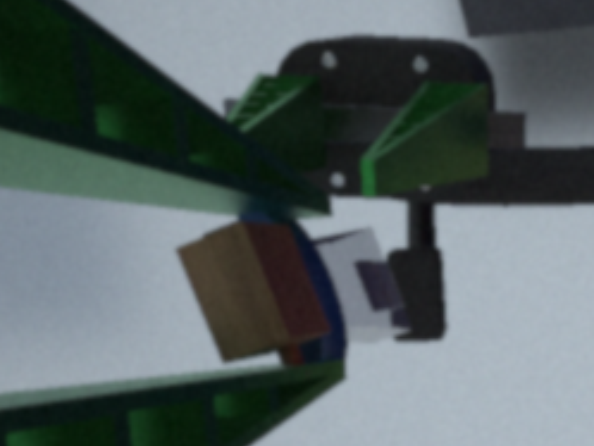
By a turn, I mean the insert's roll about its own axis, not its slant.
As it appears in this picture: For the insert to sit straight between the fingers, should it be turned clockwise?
Yes

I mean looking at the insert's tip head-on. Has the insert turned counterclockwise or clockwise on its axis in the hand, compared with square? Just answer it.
Clockwise
